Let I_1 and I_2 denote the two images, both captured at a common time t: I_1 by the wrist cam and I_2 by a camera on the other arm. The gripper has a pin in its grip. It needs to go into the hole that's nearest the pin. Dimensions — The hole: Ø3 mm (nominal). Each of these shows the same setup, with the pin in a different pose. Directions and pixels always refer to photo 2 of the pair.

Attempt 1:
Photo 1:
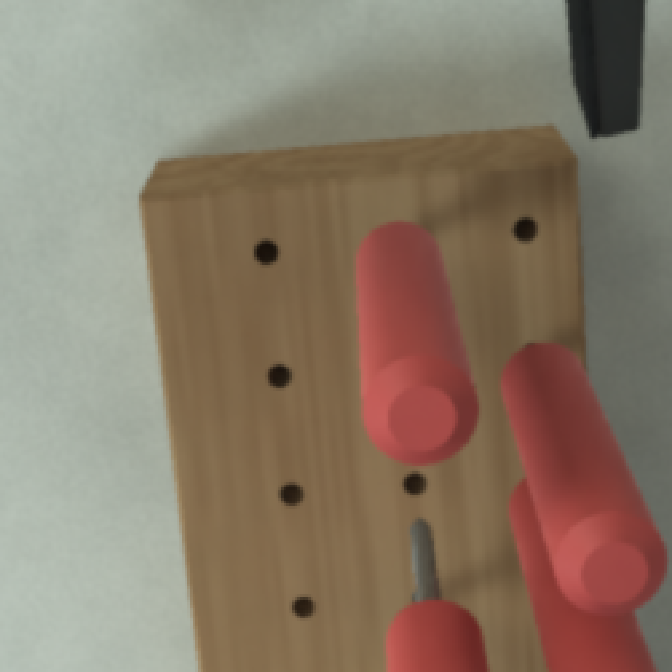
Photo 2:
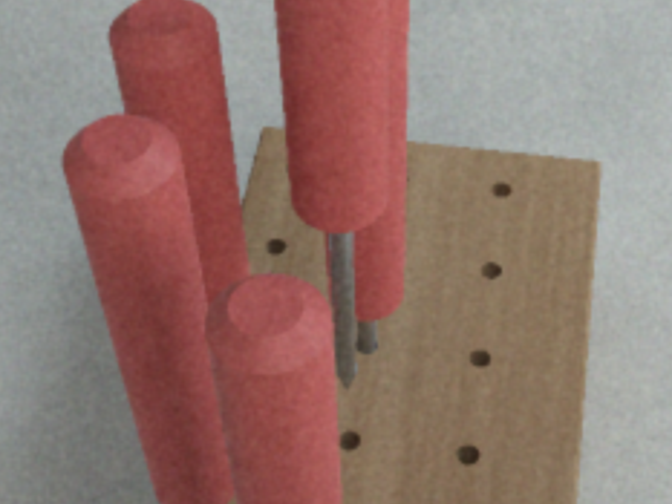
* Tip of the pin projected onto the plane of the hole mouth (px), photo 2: [349, 440]

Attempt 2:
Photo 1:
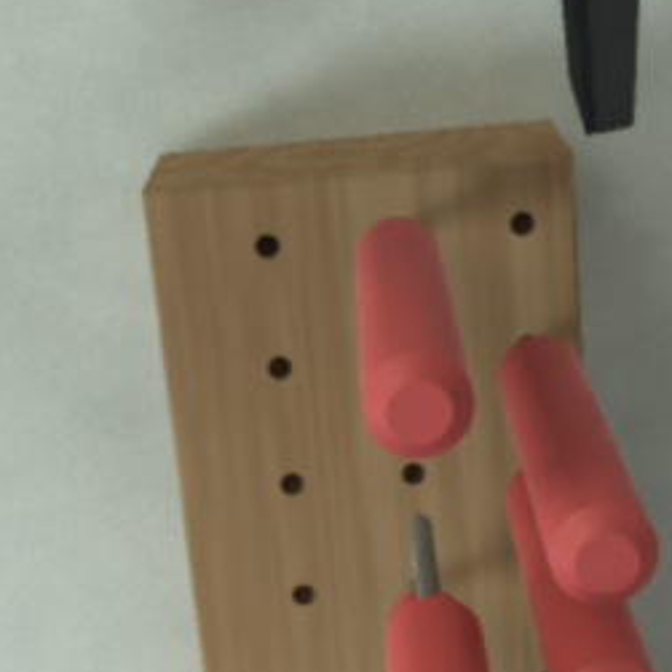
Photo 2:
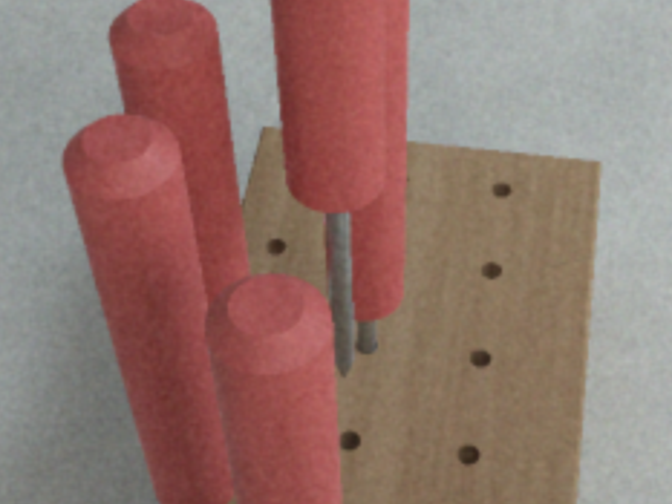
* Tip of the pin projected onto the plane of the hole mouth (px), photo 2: [347, 446]

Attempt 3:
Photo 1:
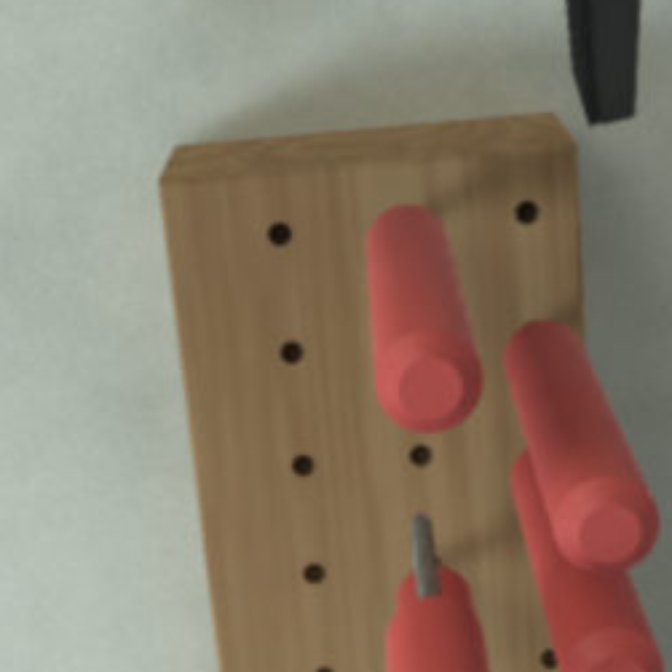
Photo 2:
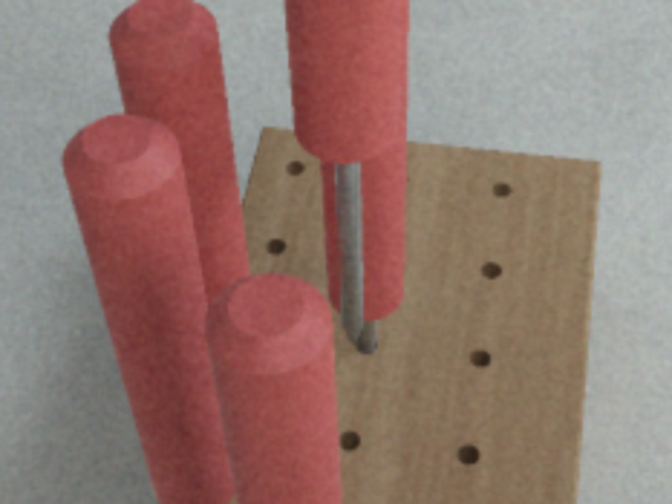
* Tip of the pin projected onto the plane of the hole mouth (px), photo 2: [356, 449]
